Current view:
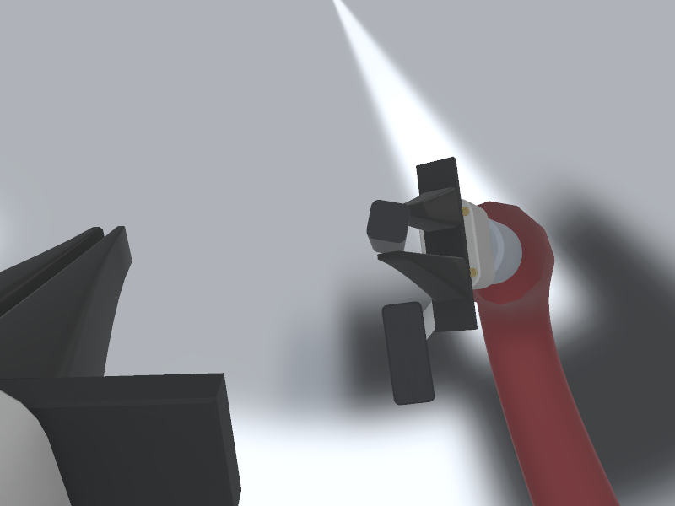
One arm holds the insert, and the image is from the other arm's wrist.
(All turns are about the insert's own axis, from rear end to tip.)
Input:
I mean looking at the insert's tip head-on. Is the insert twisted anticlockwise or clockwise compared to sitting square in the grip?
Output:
clockwise

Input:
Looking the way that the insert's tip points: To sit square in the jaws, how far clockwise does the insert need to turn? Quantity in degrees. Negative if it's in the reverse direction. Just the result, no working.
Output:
17

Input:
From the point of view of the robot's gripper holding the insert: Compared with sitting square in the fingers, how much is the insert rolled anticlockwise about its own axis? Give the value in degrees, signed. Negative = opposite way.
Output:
17

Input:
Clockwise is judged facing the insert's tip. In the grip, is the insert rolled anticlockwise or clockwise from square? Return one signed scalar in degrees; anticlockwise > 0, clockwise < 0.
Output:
-17
